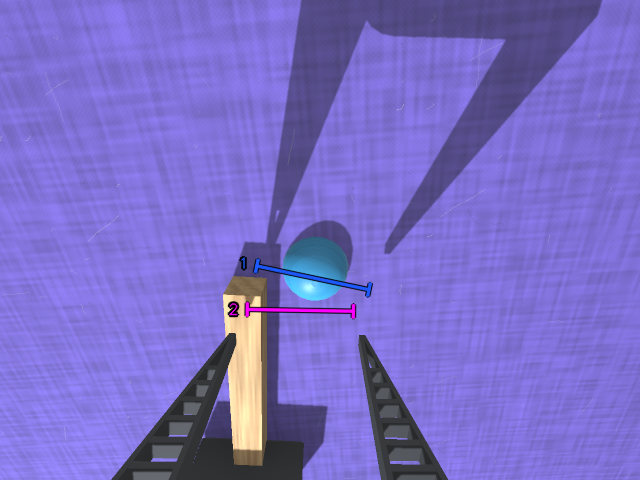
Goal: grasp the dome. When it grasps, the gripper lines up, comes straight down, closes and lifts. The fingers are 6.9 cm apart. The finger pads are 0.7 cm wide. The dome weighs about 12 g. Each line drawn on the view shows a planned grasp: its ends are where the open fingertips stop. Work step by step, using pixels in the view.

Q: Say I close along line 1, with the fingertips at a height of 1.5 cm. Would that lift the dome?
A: Open fingertips: (256, 266) and (369, 289)
Way in: clear.
The fingers overlap it by 0.6 cm from their tips.
They meet a corner or a slope.
That's too steep for friction to hold.
Answer: No
